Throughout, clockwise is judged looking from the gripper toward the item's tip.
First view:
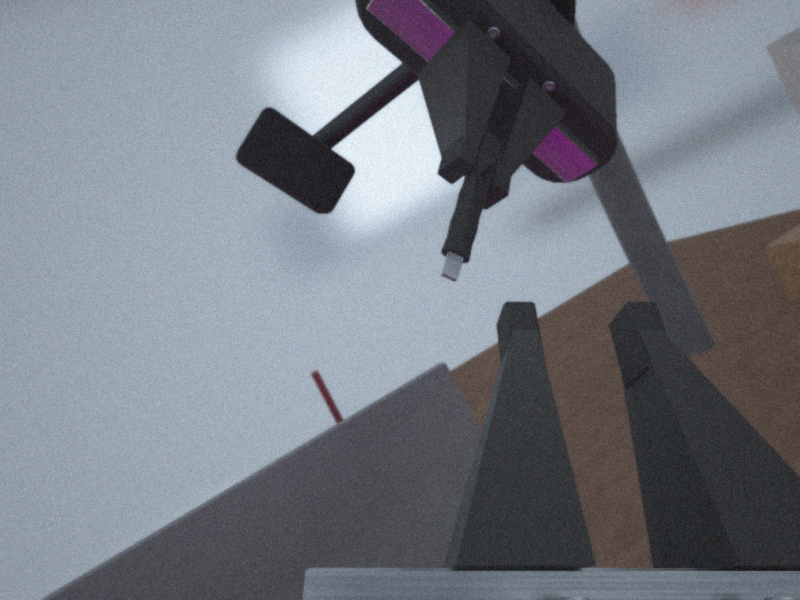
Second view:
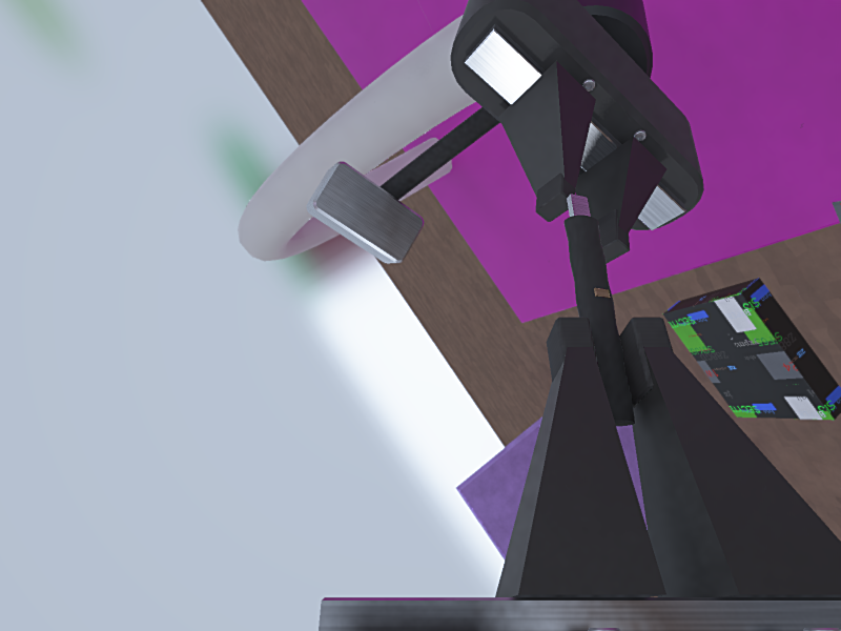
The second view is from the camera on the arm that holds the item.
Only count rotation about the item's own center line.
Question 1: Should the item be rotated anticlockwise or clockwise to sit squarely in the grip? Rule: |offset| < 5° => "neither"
anticlockwise

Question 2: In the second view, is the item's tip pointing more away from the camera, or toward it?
away
